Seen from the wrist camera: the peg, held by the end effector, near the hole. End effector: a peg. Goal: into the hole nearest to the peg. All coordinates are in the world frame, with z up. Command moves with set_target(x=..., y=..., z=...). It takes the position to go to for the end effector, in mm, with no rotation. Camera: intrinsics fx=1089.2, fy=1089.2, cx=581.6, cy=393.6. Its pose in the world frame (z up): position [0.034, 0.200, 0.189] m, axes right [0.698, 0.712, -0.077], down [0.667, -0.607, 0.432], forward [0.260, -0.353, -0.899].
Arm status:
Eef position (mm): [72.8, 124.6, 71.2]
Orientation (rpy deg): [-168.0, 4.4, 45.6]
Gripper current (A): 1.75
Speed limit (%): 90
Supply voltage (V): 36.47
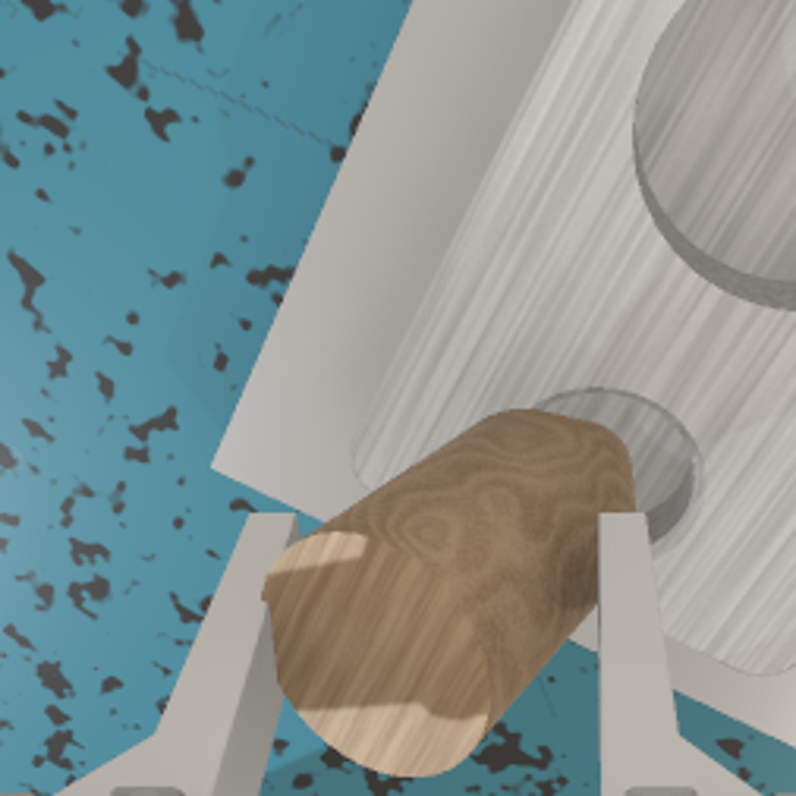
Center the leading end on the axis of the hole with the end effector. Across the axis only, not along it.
set_target(x=77.5, y=121.9, z=71.2)
